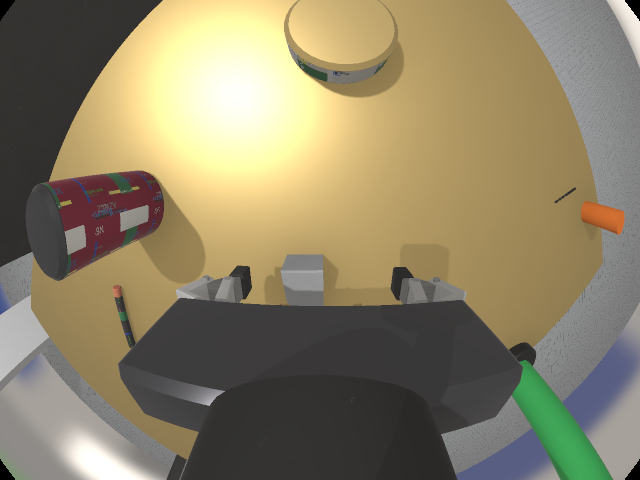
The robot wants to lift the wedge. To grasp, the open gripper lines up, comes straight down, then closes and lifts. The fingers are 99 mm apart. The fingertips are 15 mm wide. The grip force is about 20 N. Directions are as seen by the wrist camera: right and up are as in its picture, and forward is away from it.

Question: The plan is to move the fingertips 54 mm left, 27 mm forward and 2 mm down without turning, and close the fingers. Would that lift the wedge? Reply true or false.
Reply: false

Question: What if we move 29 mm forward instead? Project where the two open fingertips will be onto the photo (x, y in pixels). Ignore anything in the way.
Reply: [260, 272] and [381, 273]

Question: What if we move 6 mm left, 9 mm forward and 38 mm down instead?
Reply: [249, 323] and [378, 325]

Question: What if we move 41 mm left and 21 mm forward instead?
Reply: [212, 272] and [332, 275]

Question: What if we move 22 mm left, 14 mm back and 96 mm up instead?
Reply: [219, 141] and [362, 137]
